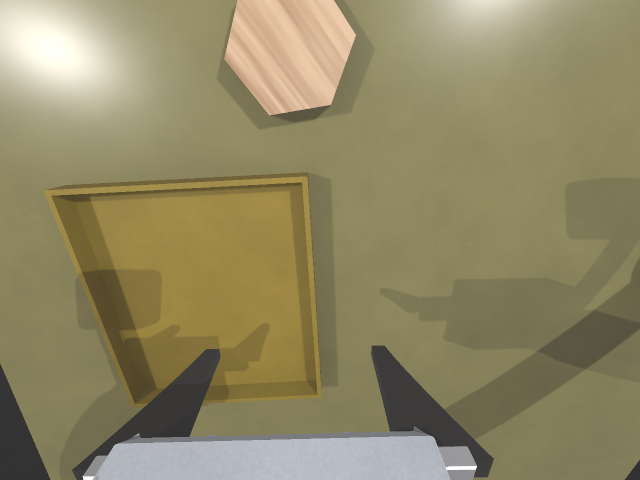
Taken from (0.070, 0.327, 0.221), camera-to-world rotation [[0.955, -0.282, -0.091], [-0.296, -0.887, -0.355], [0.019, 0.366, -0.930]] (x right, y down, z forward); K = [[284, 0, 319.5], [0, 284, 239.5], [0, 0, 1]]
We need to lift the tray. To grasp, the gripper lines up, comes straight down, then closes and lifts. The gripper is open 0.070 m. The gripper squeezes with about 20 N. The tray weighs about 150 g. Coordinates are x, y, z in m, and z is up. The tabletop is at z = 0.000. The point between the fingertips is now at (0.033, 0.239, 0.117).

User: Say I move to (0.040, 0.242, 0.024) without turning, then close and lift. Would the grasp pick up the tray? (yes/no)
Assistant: no

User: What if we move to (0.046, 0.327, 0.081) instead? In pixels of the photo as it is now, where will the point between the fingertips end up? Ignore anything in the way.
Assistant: (265, 145)

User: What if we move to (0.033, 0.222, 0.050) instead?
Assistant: (309, 298)
